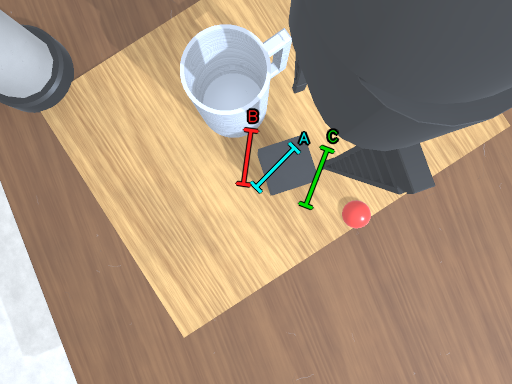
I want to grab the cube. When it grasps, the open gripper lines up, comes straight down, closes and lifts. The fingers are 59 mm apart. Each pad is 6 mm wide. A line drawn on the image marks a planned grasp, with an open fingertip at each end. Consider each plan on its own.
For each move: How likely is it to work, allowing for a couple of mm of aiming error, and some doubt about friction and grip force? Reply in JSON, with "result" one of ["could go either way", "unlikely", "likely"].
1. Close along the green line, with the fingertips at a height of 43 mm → {"result": "unlikely"}
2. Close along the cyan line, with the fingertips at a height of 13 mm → {"result": "unlikely"}
